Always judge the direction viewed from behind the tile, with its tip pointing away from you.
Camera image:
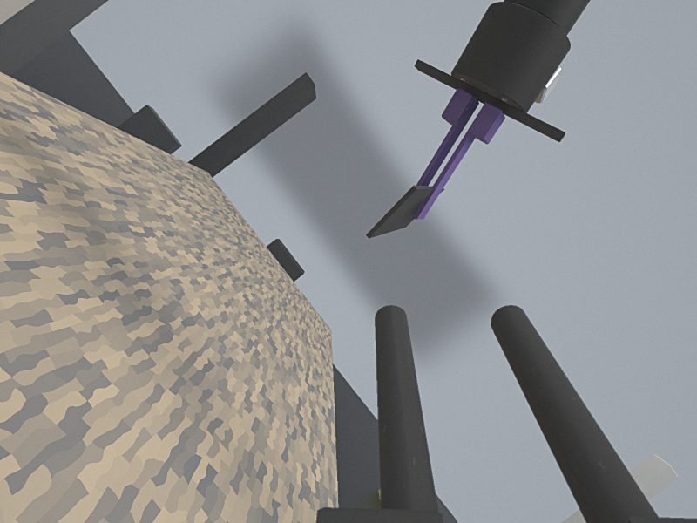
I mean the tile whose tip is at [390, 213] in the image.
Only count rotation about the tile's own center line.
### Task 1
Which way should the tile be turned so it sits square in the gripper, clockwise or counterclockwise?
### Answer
Clockwise
